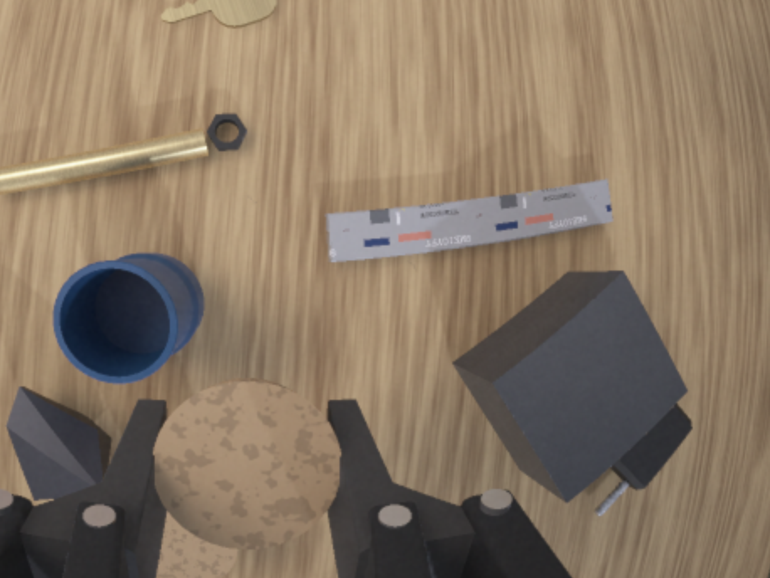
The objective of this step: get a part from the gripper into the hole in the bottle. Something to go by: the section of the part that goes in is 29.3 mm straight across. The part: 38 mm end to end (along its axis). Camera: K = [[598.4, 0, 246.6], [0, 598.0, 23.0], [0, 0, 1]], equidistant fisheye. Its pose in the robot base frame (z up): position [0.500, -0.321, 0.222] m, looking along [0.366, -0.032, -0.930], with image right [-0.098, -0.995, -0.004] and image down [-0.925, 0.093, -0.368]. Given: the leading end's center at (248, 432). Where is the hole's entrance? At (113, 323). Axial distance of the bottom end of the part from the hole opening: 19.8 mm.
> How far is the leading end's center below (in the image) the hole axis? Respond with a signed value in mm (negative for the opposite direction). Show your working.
Leading end at (248, 432), hole at (113, 323)
Gap along the axis ≈ 19.8 mm
Pushed straight in, it lands at (248, 410)
Its miss has a component of 82.2 px toward the bottom of the picture
Scale that way ≈ 3.65 px/mm
Offset = 82.2 / 3.65 = 22.5 mm
=> 22.5
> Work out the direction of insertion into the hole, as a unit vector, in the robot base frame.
[0.00, 0.00, -1.00]
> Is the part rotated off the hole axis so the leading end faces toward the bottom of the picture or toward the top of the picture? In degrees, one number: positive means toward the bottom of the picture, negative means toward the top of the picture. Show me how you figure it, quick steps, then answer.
Leading end at (248, 432)
30 mm back along its center line: (247, 458)
If it were straight, that would be at (247, 479)
The difference has a component of 20.3 px toward the top of the picture
At about 4.86 px/mm, that's 20.3 / 4.86 = 4.2 mm
Its back end leans asin(4.2 / 30) = 8° that way, so its leading end points toward the bottom of the picture
=> 8
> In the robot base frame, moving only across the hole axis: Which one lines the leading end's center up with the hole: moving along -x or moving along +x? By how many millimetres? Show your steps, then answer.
Move right ≈ -34.6 mm, along [-0.10, -1.00, 0.00]
Move toward the bottom of the picture ≈ -22.5 mm, along [-1.00, 0.10, 0.00]
x: -34.6 × -0.1 + -22.5 × -1.0 = 26.0 mm
=> +x, 26.0 mm
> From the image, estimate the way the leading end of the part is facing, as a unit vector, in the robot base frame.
[-0.14, 0.01, -0.99]
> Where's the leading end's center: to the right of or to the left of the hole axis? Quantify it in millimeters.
right, 34.6 mm
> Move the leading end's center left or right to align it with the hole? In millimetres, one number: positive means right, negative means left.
-34.6
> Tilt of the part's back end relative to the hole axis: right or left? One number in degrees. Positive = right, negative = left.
0
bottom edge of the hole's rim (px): (113, 376)
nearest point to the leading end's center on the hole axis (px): (94, 332)
